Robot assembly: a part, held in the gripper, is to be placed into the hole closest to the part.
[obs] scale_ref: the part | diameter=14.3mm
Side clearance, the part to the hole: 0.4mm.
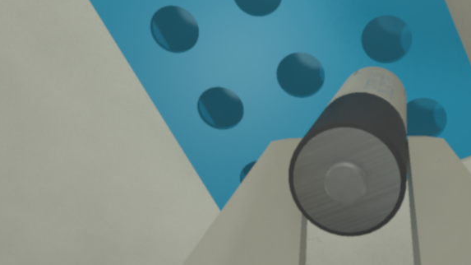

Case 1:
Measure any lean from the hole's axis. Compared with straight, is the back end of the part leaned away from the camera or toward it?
Toward the camera
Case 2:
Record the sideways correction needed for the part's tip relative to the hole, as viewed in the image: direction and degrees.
Left, 3°
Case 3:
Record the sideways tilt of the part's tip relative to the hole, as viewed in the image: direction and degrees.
Right, 3°
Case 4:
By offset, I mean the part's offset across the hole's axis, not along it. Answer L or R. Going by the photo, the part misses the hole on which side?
L
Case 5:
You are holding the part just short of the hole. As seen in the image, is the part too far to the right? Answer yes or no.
No
